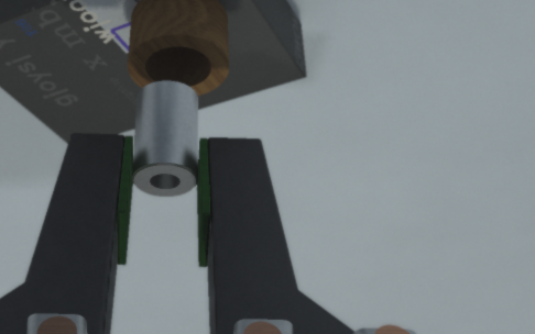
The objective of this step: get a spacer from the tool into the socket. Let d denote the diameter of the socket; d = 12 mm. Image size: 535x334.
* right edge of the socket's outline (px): [211, 68]
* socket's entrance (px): [178, 67]
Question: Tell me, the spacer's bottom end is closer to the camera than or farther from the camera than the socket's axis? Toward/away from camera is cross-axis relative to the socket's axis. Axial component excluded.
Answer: farther
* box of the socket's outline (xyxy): [145, 46, 211, 87]
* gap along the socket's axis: 6 mm
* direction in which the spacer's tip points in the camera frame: [0.01, -0.79, 0.61]
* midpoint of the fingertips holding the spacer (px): [165, 161]
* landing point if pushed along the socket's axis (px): [168, 71]
